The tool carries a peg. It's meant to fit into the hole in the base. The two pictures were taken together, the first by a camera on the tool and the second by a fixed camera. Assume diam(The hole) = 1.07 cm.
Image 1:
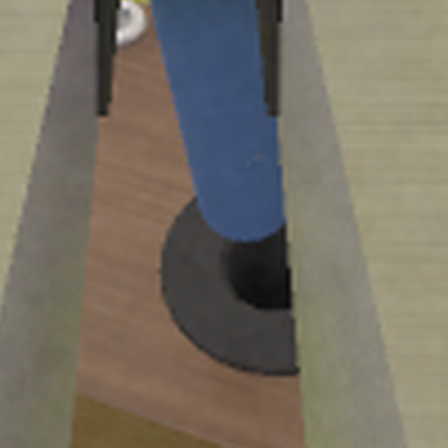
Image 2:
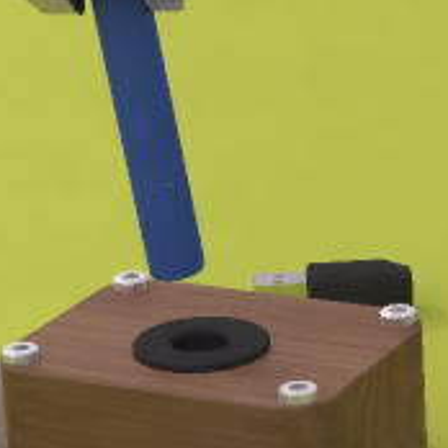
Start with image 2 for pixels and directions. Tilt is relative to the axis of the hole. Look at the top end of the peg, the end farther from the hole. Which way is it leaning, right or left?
Left
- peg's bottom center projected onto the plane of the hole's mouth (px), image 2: (182, 340)
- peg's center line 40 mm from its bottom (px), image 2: (135, 66)
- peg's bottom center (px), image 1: (246, 194)
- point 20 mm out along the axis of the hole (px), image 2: (193, 234)
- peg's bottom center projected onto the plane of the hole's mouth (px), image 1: (244, 266)

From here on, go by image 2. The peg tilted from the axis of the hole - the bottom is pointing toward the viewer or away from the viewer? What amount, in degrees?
away, 8.7°

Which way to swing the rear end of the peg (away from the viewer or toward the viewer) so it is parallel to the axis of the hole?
away
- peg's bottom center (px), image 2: (177, 267)
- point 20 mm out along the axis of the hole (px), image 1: (279, 160)
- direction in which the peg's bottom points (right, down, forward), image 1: [0.10, 0.55, 0.83]
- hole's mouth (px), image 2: (200, 339)
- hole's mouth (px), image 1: (274, 264)
